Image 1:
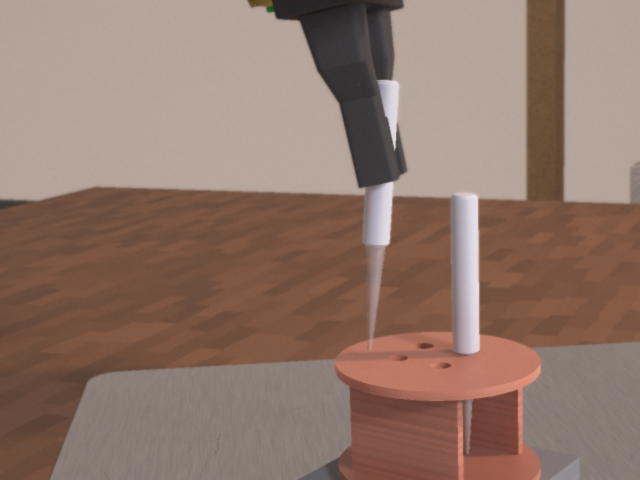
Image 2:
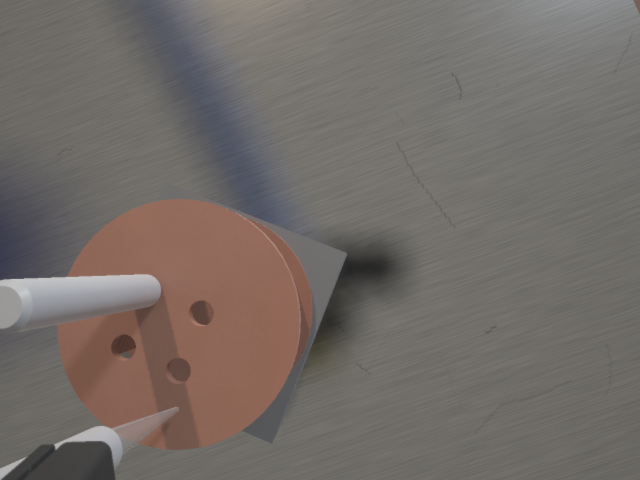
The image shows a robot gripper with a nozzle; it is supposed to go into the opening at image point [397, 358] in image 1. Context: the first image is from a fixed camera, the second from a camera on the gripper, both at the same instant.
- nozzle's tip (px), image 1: (369, 350)
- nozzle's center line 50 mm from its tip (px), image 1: (378, 195)
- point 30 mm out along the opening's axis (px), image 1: (395, 265)
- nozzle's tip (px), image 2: (176, 409)
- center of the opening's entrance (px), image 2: (178, 370)
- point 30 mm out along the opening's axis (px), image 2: (121, 404)
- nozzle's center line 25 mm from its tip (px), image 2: (127, 436)
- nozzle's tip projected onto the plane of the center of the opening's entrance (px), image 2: (180, 406)
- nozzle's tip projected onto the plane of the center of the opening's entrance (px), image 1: (369, 357)

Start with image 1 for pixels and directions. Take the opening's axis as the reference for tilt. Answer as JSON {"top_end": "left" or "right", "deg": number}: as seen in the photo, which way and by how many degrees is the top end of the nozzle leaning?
{"top_end": "right", "deg": 5}

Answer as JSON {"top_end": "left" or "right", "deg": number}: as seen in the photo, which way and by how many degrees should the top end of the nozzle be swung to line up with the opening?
{"top_end": "left", "deg": 5}

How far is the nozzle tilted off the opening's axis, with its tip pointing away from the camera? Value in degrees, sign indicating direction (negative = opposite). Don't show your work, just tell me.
0

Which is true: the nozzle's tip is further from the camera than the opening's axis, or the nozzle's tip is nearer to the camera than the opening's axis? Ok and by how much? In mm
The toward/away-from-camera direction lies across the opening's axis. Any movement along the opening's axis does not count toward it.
further, 1 mm

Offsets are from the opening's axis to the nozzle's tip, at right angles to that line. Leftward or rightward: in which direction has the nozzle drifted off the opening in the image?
Leftward

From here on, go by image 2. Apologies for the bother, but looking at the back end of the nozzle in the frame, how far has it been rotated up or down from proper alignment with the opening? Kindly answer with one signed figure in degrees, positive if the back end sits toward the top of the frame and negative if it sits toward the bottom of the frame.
+5°

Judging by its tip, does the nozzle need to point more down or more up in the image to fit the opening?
up
